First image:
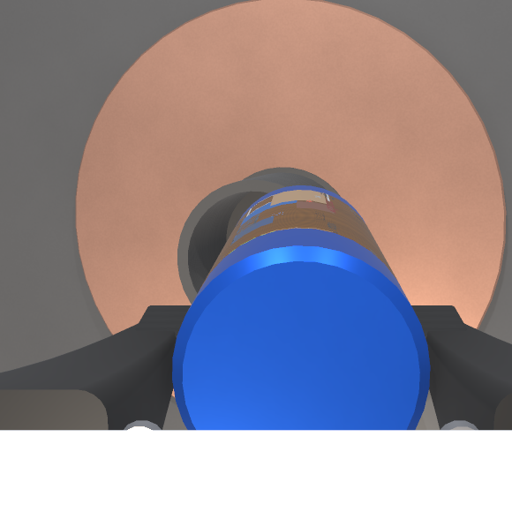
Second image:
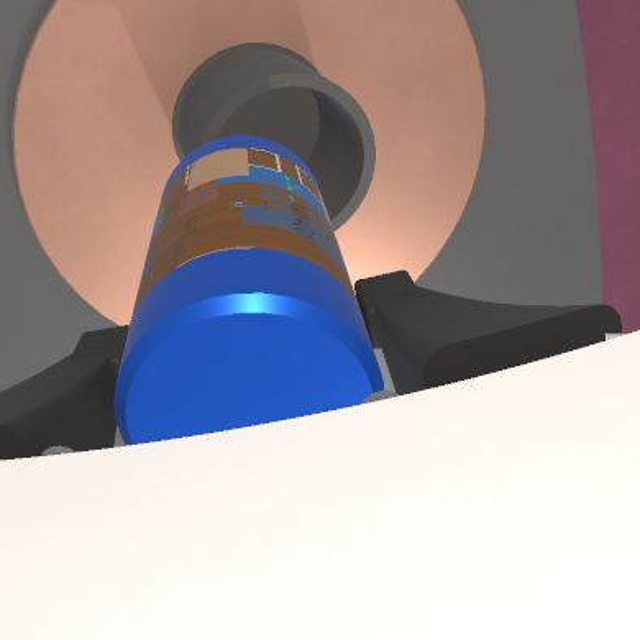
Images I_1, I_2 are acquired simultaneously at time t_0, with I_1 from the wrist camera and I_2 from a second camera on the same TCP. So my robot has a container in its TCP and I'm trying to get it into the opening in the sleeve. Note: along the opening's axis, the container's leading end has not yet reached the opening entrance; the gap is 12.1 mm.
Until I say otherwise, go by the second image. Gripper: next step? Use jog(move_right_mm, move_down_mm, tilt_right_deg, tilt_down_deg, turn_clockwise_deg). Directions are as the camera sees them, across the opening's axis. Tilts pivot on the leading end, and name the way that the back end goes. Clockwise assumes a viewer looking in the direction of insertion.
jog(15.8, -7.8, 11, 0, 0)
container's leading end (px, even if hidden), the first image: [301, 255]
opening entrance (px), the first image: [254, 260]
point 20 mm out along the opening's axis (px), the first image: [236, 273]
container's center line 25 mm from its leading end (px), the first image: [301, 277]
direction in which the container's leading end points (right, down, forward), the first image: [0.00, -0.08, 1.00]
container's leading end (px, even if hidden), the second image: [241, 211]
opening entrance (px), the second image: [289, 164]
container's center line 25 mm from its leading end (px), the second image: [243, 251]
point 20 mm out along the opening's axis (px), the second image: [310, 188]
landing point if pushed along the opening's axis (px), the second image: [232, 195]
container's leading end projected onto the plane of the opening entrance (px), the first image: [308, 248]
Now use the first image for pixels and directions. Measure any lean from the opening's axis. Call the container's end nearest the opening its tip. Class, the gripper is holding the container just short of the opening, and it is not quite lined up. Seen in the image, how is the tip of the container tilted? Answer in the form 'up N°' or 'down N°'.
up 2°
